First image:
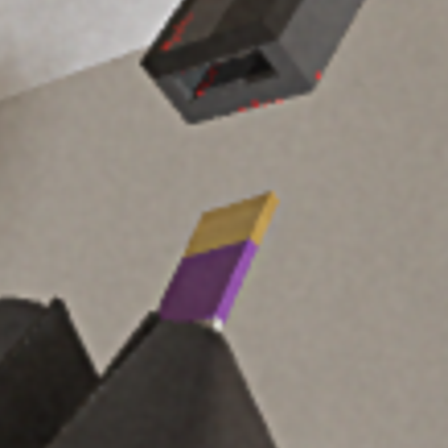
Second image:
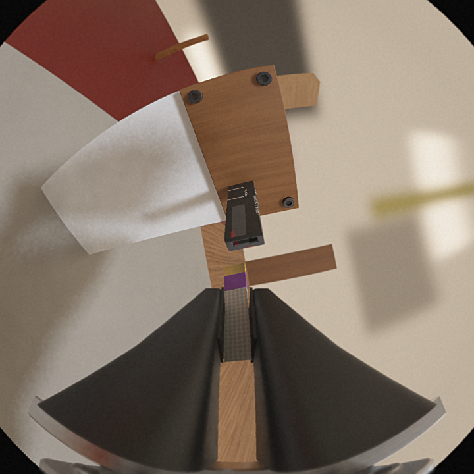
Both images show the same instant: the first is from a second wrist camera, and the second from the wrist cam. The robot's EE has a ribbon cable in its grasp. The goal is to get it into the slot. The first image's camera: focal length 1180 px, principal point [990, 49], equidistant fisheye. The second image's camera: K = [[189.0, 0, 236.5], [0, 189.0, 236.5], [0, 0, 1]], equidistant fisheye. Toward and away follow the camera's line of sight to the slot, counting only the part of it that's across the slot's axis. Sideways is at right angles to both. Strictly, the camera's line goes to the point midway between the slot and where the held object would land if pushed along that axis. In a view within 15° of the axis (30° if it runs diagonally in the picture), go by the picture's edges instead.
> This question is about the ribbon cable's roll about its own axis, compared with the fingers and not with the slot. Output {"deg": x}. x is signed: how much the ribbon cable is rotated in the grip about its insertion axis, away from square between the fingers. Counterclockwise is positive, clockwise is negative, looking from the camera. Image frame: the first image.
{"deg": 18}

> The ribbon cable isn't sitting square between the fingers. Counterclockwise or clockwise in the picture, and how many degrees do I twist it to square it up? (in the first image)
Clockwise, 18°

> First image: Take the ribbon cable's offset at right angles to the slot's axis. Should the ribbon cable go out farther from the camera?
No

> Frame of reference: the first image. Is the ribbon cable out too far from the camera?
Yes

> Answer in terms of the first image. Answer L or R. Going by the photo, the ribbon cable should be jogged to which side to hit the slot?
L
